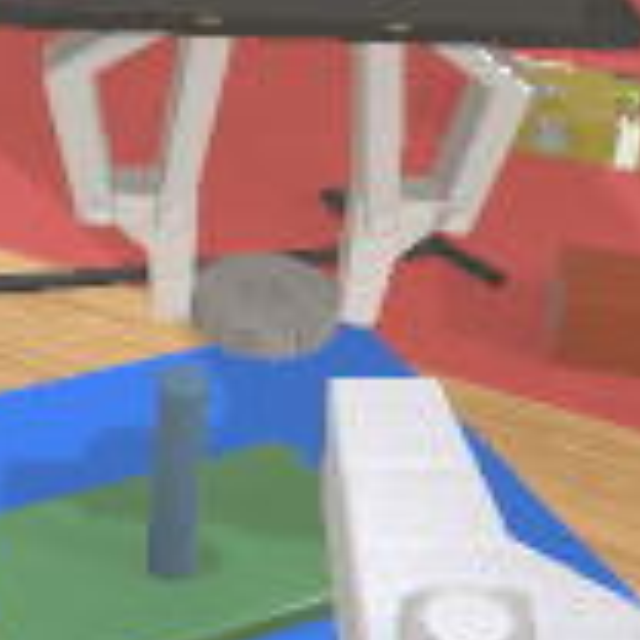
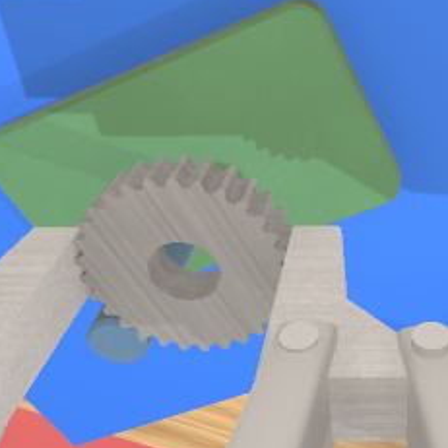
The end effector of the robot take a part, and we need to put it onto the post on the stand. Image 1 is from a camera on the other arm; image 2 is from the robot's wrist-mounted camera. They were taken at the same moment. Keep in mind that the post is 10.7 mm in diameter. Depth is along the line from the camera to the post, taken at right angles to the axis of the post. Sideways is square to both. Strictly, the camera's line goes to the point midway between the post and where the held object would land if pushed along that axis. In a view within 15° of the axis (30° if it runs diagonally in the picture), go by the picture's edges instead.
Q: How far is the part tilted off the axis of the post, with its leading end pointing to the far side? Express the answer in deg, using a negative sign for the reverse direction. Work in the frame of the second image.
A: 0.0
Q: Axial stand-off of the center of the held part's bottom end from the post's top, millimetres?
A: 0.2 mm
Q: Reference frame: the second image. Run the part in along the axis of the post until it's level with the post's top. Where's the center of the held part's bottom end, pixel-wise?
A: (197, 244)
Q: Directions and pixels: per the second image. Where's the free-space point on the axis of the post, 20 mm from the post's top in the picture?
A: (66, 438)
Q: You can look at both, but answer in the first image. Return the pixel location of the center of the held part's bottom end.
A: (262, 317)
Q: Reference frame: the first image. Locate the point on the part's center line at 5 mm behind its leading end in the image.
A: (264, 298)
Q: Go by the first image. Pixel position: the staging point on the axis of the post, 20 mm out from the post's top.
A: (190, 294)
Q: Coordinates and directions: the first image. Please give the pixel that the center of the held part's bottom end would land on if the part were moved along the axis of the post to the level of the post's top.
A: (262, 318)
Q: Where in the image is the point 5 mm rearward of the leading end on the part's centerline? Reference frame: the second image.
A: (188, 263)
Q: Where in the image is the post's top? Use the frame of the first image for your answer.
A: (184, 375)
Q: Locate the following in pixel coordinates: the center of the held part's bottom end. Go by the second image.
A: (196, 245)
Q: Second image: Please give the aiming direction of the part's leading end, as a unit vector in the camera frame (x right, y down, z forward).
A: [0.00, -0.52, 0.85]
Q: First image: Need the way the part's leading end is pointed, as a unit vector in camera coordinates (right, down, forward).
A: [-0.07, 0.82, 0.56]
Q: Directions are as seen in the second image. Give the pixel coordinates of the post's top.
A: (115, 344)
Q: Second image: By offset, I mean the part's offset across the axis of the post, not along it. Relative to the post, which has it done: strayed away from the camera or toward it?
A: toward
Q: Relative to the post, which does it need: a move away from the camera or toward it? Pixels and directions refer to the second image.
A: away
